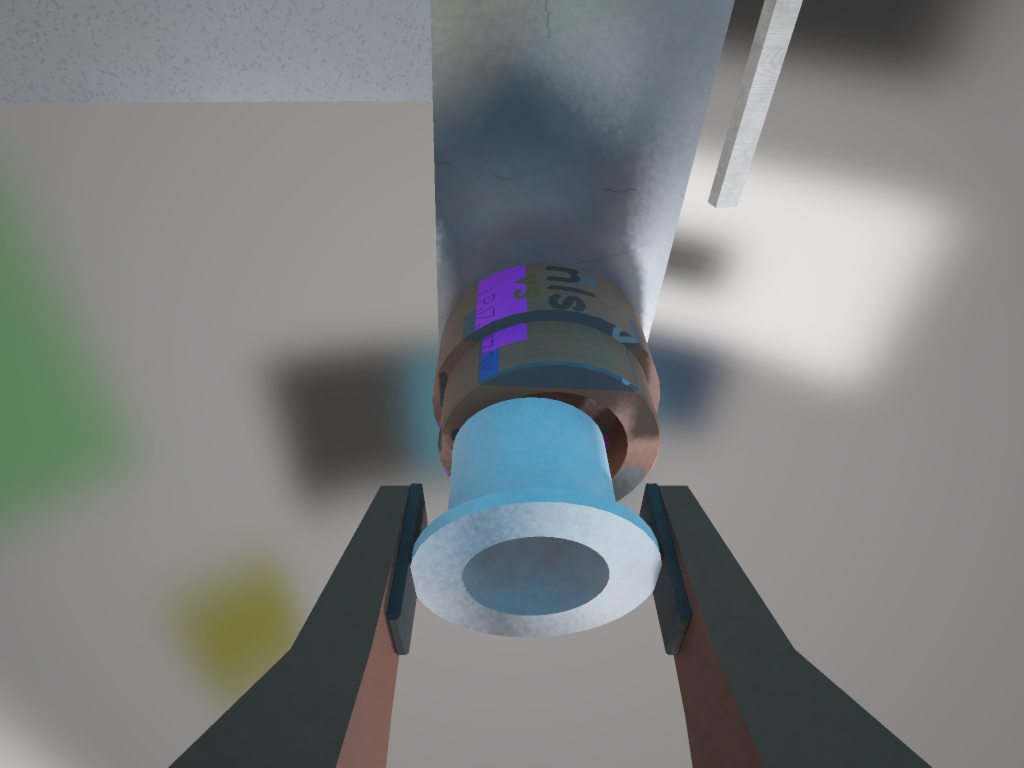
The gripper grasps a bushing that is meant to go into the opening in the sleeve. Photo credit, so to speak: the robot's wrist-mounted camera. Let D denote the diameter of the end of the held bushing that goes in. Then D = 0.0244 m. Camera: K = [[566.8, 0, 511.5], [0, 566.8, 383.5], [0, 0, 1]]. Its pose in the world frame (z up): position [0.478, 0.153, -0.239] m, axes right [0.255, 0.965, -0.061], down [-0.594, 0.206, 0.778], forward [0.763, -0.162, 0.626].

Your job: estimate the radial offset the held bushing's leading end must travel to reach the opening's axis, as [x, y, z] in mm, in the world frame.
[0.9, 3.3, 0.1]

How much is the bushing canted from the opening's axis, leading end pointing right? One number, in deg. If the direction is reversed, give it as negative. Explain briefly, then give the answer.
Leading end at [528, 453]
20 mm back along its center line: [534, 564]
If it were straight, that would be at [533, 561]
The difference has a component of 1.6 px right
At about 7.47 px/mm, that's 1.6 / 7.47 = 0.2 mm
Its tail end leans asin(0.2 / 20) = 1° that way, so its leading end points left
=> -1

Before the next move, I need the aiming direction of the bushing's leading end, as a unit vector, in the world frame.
[0.96, -0.28, -0.03]

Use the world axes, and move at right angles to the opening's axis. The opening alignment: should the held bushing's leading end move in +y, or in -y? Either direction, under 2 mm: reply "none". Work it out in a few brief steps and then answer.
Move right ≈ 3.4 mm, along [0.26, 0.96, -0.13]
Move away from the camera ≈ 0.5 mm, along [0.03, 0.13, 0.99]
y: 3.4 × 0.96 + 0.5 × 0.13 = 3.3 mm
=> +y

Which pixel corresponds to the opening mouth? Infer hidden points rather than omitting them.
[549, 451]

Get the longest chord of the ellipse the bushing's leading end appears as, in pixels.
151 px

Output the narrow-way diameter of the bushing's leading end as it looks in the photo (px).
102 px

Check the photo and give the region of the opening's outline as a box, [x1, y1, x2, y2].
[472, 392, 627, 502]

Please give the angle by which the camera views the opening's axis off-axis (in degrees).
46 degrees

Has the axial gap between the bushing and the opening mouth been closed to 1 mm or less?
yes

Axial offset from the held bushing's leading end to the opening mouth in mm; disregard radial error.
0.6 mm

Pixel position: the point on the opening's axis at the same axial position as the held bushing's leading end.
[549, 454]
